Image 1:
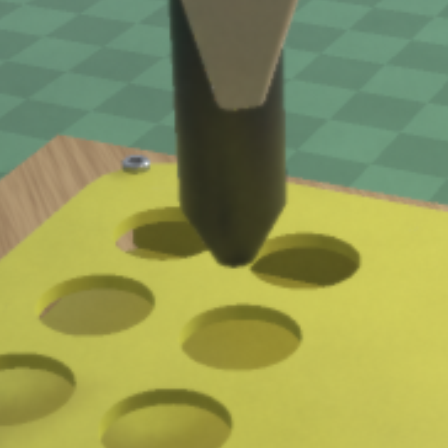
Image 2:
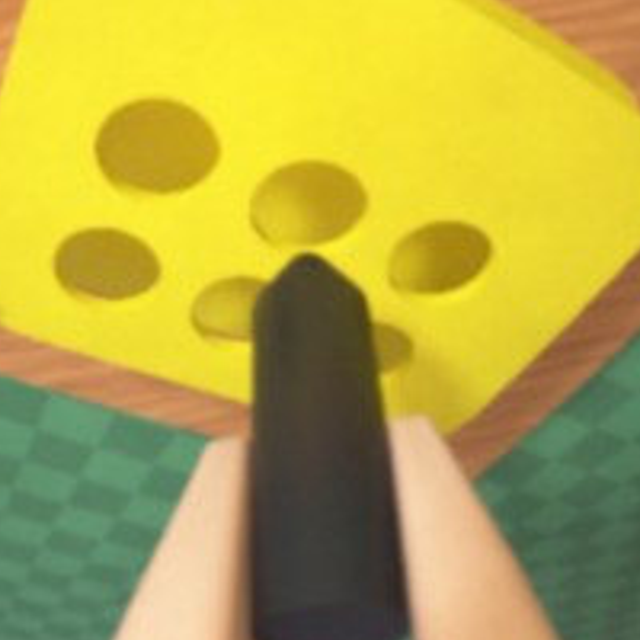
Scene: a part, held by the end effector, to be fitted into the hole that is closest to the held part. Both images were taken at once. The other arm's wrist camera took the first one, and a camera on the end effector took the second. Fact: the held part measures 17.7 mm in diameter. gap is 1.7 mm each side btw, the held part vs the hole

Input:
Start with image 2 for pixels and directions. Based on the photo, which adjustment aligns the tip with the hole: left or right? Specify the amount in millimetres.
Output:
1.1 mm right
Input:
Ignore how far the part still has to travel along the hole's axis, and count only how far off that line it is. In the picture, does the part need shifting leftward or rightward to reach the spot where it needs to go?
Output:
It needs shifting rightward.
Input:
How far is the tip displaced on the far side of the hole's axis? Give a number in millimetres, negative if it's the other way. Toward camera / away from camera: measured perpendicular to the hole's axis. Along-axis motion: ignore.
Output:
+0.4
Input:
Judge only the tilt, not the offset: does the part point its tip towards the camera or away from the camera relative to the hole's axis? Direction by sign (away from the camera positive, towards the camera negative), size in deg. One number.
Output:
-0.3
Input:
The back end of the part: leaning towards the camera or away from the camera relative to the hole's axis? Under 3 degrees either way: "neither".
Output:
neither
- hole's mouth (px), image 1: (240, 336)
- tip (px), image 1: (235, 257)
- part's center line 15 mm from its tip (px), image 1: (232, 177)
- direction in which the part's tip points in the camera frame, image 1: [0.02, 0.90, 0.44]
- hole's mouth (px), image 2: (309, 210)
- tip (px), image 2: (307, 268)
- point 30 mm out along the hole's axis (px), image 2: (319, 333)
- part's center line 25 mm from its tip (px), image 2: (316, 388)
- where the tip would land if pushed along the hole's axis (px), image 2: (303, 213)
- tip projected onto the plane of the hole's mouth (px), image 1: (237, 333)
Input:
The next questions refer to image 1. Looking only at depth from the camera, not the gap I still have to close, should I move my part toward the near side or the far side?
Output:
Toward the near side.
